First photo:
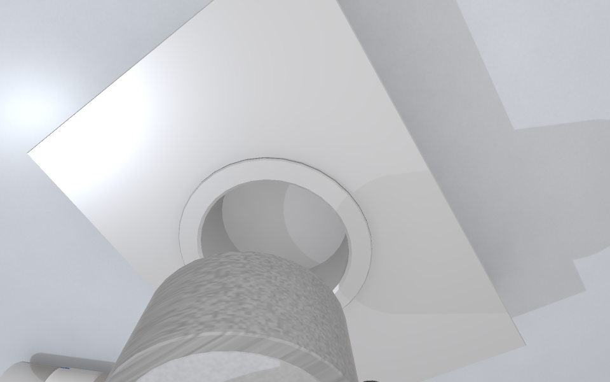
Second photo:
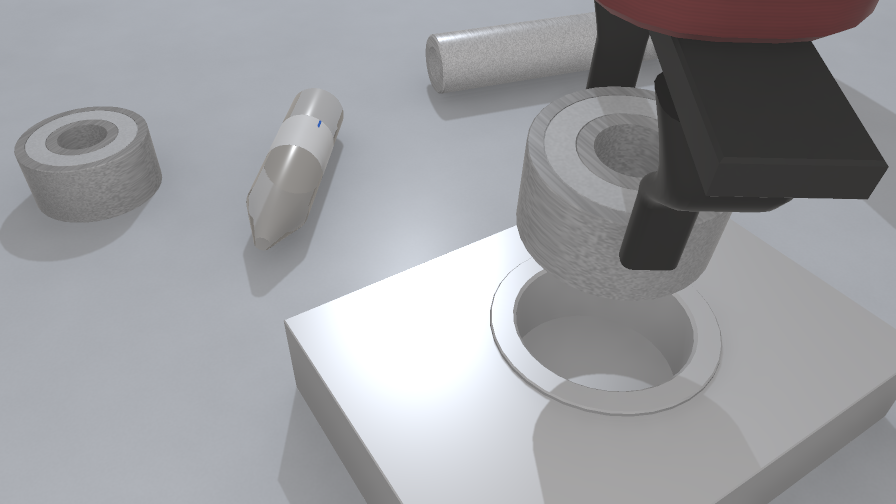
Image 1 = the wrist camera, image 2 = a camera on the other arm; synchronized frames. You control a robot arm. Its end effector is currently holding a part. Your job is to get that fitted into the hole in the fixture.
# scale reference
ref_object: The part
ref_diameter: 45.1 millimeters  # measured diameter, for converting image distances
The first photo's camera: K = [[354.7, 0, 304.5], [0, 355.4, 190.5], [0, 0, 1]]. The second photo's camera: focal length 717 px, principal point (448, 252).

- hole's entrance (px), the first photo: (273, 252)
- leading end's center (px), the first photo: (246, 338)
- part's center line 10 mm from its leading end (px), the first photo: (241, 376)
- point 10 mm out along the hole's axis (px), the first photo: (266, 272)
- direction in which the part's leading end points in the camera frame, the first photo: [-0.04, -0.37, 0.93]
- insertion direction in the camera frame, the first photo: [0.09, -0.39, 0.92]
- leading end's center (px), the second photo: (613, 223)
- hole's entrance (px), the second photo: (604, 319)
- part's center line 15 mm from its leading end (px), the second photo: (627, 175)
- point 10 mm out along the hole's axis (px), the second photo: (610, 291)
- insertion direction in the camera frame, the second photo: [-0.01, 0.76, 0.65]
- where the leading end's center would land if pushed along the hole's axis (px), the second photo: (594, 317)
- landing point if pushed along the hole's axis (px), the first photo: (271, 259)
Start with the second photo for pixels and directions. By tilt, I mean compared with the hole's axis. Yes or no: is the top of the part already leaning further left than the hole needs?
no
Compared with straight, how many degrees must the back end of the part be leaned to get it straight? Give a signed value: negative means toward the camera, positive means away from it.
+7°
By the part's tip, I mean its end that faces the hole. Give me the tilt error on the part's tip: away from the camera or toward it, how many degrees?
Away from the camera, 7°
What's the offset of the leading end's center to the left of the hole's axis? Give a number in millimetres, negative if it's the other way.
3
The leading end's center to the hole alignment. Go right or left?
right
